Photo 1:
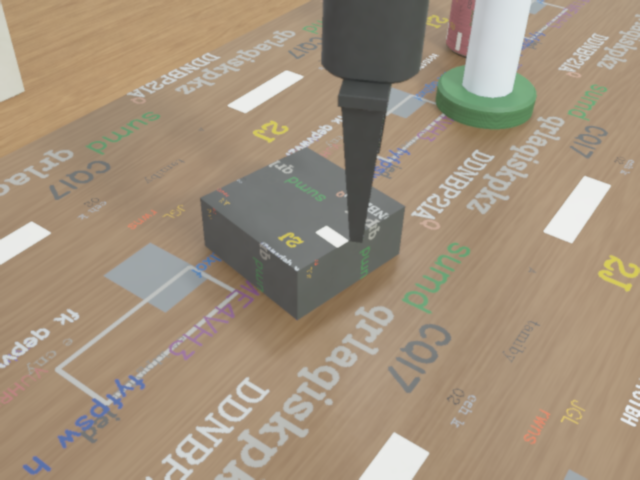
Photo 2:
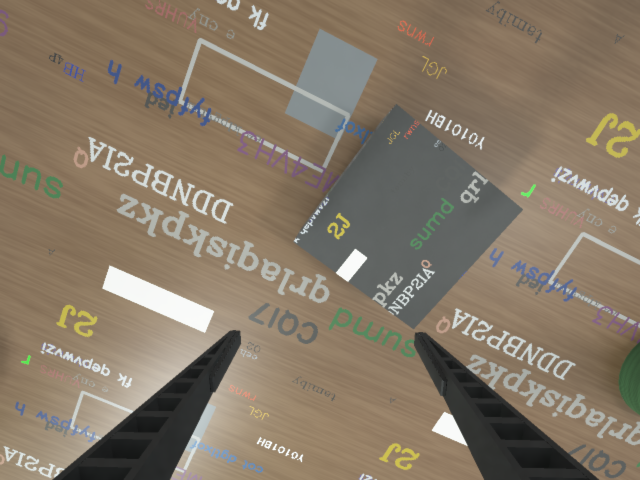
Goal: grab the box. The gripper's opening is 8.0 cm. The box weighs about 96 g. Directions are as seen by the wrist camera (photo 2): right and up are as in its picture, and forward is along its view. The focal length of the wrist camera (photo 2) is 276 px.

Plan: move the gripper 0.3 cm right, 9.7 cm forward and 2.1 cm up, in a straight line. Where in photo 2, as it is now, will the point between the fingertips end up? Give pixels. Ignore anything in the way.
(327, 270)

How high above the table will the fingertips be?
-1.0 cm

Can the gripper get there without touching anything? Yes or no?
No

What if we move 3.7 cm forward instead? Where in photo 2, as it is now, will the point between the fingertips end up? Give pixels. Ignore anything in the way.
(325, 315)

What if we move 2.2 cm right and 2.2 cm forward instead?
(367, 323)
